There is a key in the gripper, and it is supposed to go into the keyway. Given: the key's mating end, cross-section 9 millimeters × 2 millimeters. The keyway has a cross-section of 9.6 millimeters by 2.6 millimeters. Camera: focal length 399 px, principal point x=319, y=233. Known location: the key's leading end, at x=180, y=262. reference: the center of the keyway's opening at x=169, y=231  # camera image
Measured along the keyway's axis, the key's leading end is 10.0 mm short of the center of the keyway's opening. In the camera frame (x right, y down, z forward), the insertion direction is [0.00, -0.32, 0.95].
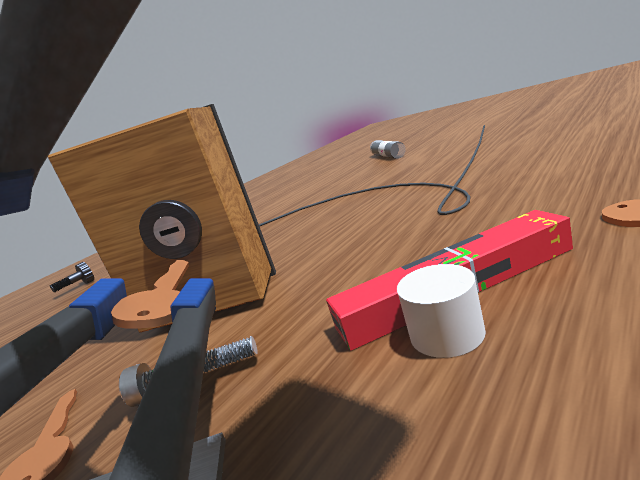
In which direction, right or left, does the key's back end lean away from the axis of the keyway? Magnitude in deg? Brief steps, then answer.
Tip at x=180, y=262
50 mm back along its center line: x=145, y=314
If it were straight, that would be at x=131, y=319
The difference has a component of 14.6 px right
At about 2.95 px/mm, that's 14.6 / 2.95 = 4.9 mm
Its back end leans asin(4.9 / 50) = 6° that way, so its tip points left
Answer: Right, 6°

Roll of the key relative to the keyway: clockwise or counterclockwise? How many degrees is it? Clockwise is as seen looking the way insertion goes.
Clockwise, 17°

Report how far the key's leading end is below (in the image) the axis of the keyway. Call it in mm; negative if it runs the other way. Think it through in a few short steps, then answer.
Tip at x=180, y=262, keyway at x=169, y=231
Gap along the axis ≈ 10.0 mm
Pushed straight in, it lands at x=186, y=253
Its miss has a component of 22.7 px down in the image
Scale that way ≈ 1.98 px/mm
Offset = 22.7 / 1.98 = 11.5 mm
Answer: 11.5

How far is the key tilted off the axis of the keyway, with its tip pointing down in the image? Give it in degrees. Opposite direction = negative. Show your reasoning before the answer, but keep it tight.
Tip at x=180, y=262
50 mm back along its center line: x=145, y=314
If it were straight, that would be at x=131, y=319
The difference has a component of 4.5 px up in the image
At about 2.62 px/mm, that's 4.5 / 2.62 = 1.7 mm
Its back end leans asin(1.7 / 50) = 2° that way, so its tip points down in the image
Answer: 2
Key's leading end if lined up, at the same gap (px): x=161, y=238
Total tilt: 6°
